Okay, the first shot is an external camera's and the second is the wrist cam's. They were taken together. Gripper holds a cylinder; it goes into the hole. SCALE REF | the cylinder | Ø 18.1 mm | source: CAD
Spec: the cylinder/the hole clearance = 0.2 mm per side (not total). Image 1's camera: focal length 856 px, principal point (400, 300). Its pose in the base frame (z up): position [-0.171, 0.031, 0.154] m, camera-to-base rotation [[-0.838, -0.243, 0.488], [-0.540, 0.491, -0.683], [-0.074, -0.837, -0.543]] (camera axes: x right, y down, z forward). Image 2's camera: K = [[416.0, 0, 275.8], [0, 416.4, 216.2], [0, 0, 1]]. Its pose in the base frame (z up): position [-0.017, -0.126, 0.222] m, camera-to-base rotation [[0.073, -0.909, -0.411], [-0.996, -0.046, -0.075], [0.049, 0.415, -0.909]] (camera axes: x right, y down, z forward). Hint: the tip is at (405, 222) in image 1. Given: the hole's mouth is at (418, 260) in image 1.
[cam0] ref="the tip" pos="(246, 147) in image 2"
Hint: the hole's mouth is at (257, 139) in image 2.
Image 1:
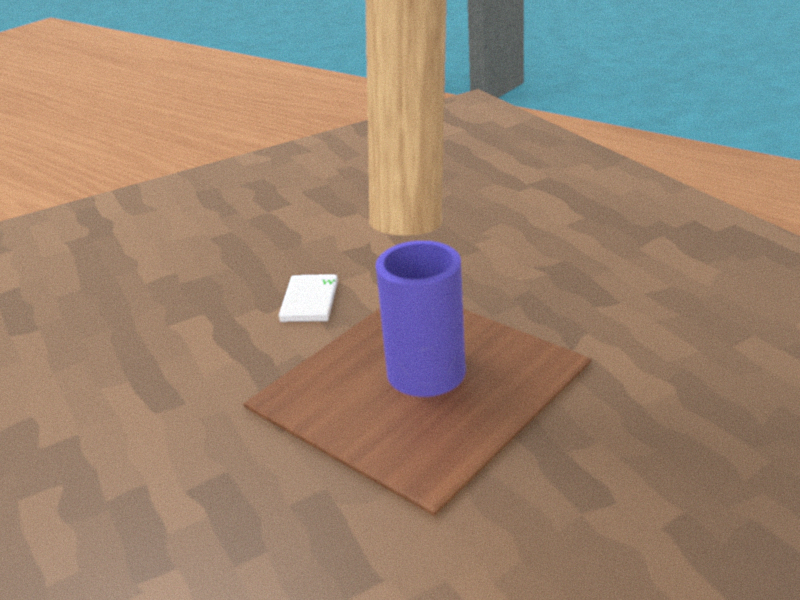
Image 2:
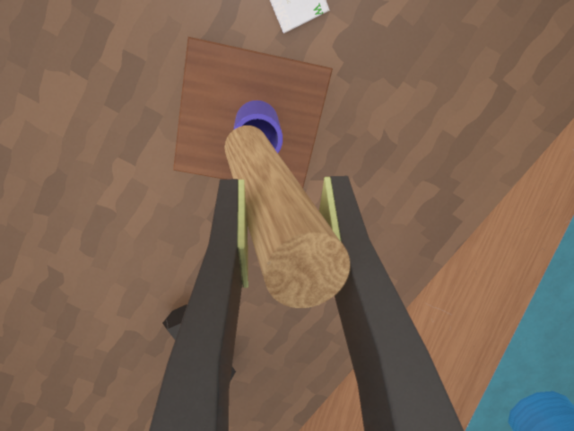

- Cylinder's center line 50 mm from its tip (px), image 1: (406, 13)
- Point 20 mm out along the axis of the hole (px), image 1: (413, 192)
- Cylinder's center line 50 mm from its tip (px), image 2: (267, 190)
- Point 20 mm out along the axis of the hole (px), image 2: (257, 151)
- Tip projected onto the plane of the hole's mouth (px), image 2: (247, 139)
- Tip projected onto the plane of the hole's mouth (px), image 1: (409, 269)
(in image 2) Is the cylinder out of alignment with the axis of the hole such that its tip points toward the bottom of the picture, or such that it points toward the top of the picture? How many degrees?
0°
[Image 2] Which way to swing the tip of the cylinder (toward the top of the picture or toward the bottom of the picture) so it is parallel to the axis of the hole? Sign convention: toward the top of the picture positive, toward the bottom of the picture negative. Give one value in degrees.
0
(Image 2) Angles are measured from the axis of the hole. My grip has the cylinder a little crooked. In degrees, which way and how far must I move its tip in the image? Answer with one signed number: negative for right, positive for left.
-8°
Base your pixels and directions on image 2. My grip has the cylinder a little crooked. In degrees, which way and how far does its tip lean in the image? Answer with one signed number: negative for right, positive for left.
8°
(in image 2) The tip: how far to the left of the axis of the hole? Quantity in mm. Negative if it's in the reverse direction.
4.6
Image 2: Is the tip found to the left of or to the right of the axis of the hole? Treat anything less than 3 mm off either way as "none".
Left
